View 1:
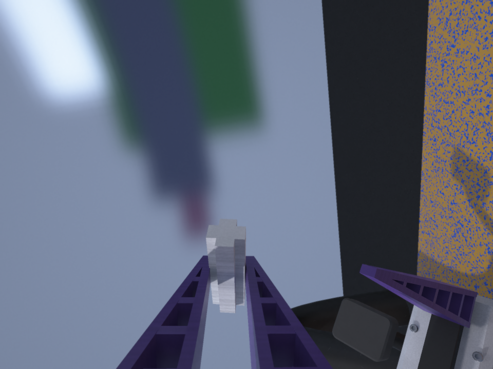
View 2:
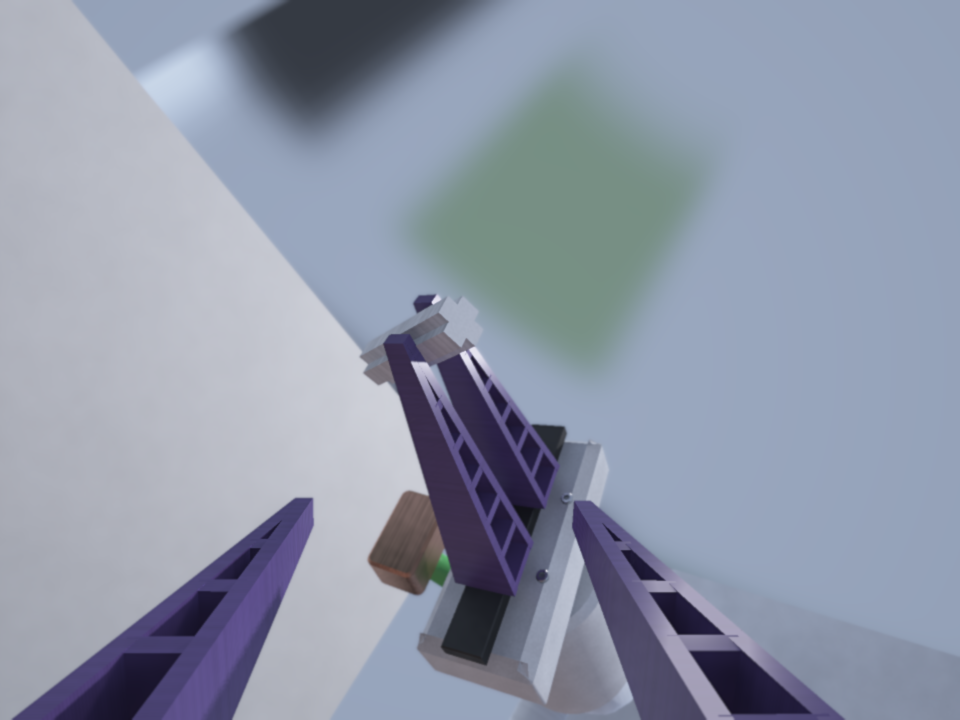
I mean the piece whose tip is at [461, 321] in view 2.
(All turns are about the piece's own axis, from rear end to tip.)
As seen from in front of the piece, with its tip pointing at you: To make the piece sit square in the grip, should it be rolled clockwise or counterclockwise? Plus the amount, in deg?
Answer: 4.9° clockwise
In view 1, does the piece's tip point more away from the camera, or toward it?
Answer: Away
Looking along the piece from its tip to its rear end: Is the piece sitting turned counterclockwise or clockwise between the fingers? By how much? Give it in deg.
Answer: 4.9° counterclockwise
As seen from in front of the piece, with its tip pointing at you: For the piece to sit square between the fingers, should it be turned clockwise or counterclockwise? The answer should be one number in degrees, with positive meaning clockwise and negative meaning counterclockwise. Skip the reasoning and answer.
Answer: 4.9
